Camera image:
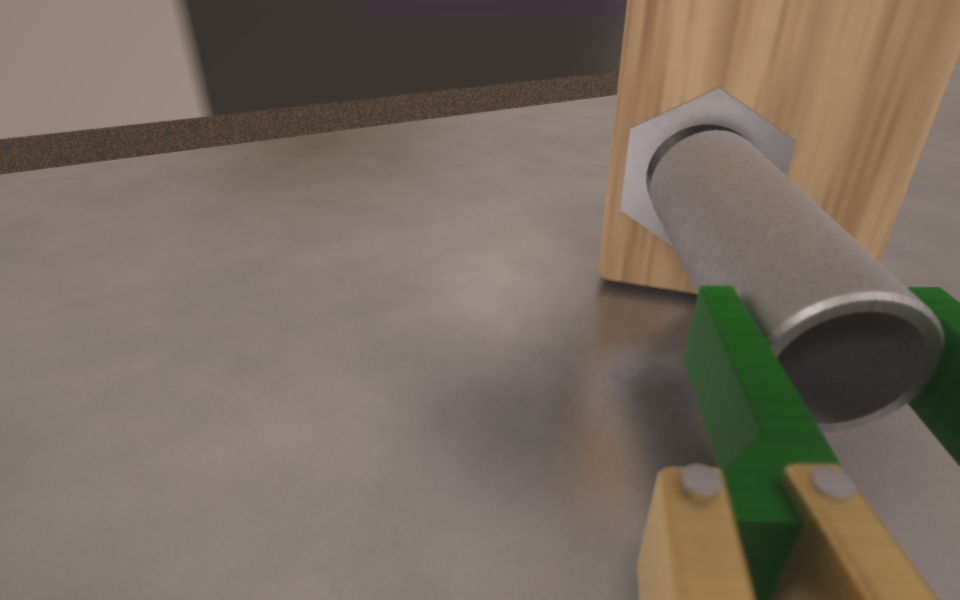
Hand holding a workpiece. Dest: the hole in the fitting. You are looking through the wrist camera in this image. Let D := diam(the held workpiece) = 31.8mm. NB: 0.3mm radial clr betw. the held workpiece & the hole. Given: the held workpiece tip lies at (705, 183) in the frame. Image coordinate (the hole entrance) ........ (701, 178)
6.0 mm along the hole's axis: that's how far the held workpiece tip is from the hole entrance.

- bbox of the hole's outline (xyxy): [646, 124, 760, 227]
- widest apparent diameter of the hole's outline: 116 px
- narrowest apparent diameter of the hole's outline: 102 px
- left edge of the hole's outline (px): (646, 179)
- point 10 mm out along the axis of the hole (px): (700, 189)
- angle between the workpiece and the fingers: 0°
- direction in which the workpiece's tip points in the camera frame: [0.04, -0.55, 0.84]
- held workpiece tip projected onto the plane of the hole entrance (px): (705, 177)
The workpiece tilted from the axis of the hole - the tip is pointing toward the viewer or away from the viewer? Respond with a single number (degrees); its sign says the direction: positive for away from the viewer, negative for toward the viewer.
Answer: -5
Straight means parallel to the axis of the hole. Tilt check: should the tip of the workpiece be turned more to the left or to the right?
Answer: right
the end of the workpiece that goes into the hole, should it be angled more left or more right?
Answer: right
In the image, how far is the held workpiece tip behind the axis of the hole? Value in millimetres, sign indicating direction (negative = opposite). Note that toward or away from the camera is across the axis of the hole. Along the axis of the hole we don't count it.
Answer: 0
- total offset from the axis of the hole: 1 mm
